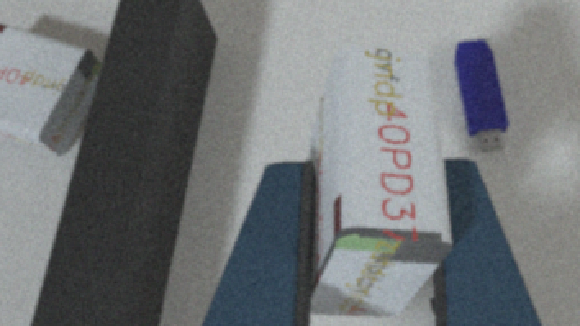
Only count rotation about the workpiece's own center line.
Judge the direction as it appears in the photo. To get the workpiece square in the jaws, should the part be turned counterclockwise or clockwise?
Counterclockwise
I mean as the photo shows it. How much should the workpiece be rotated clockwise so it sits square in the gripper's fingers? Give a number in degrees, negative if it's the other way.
-15
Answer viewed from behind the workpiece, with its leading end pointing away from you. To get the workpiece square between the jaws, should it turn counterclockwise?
Yes
